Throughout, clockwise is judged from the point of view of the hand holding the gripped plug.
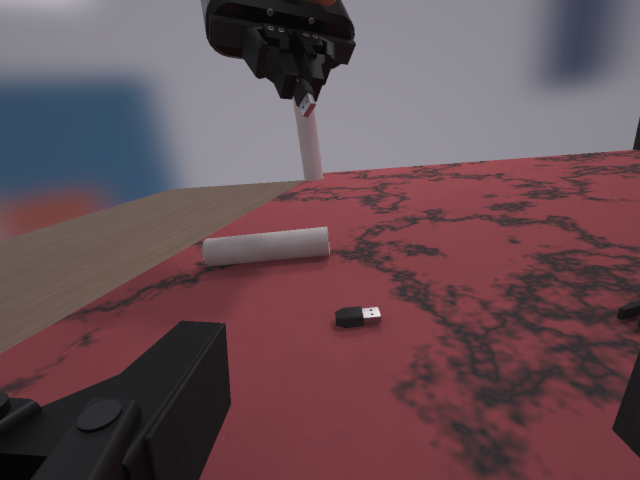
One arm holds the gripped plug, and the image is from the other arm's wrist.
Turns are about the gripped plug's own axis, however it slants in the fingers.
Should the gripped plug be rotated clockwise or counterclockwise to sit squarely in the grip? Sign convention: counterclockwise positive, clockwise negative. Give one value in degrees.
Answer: -17
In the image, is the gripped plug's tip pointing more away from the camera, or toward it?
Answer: Toward
